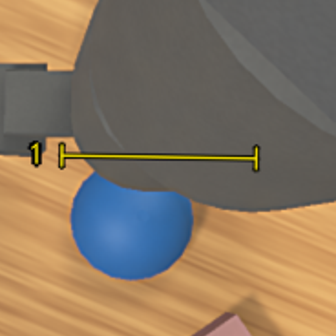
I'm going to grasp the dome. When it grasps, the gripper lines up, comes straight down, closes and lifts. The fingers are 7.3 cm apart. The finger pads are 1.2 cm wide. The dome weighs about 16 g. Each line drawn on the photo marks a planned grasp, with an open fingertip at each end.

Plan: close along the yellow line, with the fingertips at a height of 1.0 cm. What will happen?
A finger catches its edge, and pushes it aside.
